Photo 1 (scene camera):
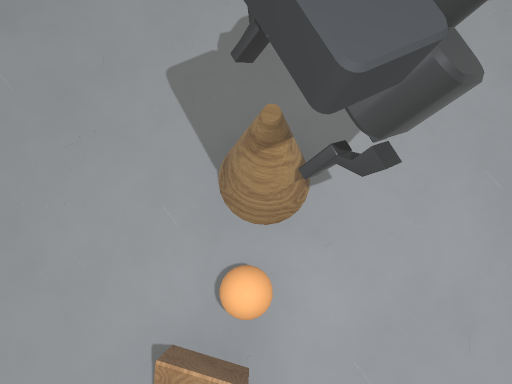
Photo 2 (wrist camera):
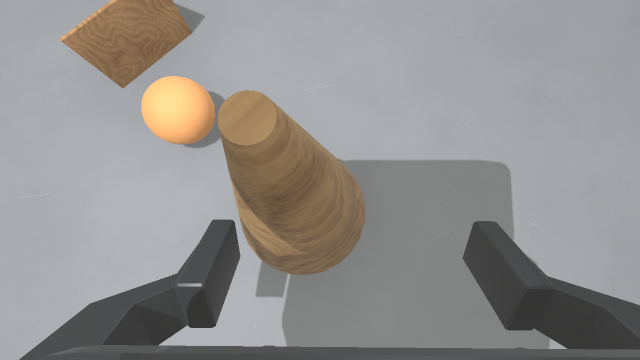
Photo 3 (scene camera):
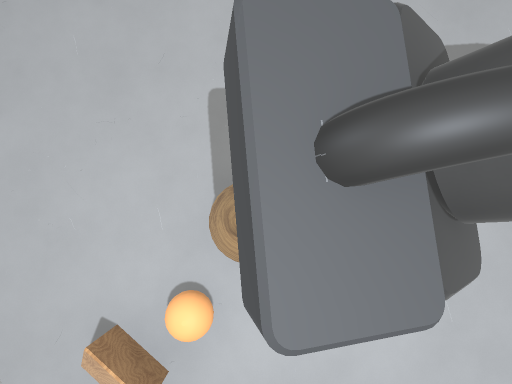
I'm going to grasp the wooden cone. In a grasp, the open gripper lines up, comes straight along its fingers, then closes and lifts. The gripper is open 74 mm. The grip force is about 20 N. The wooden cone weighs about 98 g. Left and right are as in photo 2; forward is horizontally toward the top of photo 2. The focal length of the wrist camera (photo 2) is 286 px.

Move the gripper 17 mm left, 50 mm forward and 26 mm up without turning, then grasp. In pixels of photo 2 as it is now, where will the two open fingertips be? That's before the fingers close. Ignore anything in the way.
[159, 52] and [431, 53]

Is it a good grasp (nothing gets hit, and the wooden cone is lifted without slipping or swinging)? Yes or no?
No
